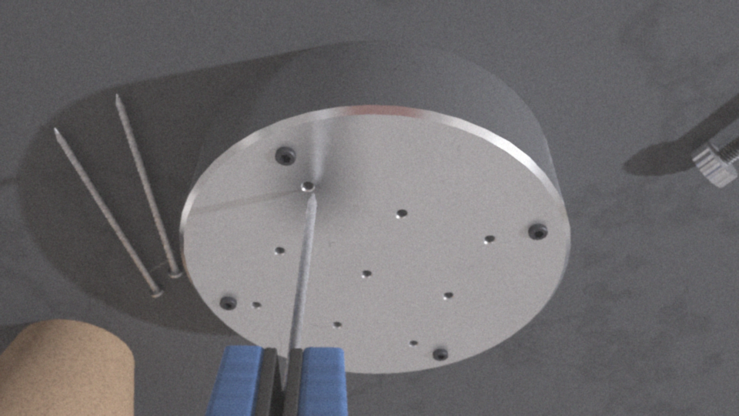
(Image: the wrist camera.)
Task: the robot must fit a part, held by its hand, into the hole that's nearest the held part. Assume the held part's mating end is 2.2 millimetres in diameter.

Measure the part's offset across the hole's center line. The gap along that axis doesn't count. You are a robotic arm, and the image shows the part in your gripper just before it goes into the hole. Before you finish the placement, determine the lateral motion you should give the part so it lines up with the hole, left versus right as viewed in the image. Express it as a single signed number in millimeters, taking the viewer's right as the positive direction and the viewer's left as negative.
-1.4 mm
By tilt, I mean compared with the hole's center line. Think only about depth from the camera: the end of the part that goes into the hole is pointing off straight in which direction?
Toward the camera
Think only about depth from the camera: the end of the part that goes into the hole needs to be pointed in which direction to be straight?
Away from the camera
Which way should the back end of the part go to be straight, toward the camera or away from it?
Toward the camera, by 4°.
